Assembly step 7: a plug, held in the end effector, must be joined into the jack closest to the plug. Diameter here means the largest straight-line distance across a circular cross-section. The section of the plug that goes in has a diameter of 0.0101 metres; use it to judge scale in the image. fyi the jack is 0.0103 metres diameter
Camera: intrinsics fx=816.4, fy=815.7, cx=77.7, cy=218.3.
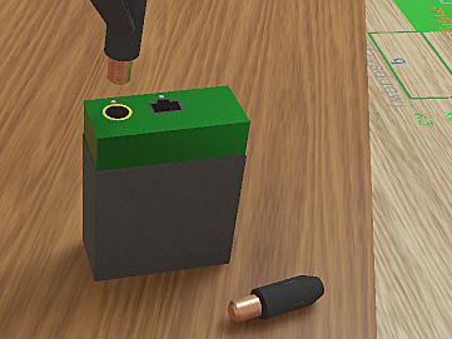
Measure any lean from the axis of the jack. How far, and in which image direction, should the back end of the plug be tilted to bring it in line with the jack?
4° to the left

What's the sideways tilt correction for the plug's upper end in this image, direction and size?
Left, 4°

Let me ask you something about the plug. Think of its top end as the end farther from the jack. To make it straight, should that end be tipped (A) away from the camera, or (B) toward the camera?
A

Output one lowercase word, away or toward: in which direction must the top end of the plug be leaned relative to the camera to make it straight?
away

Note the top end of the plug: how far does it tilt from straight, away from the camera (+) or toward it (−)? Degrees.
-4°
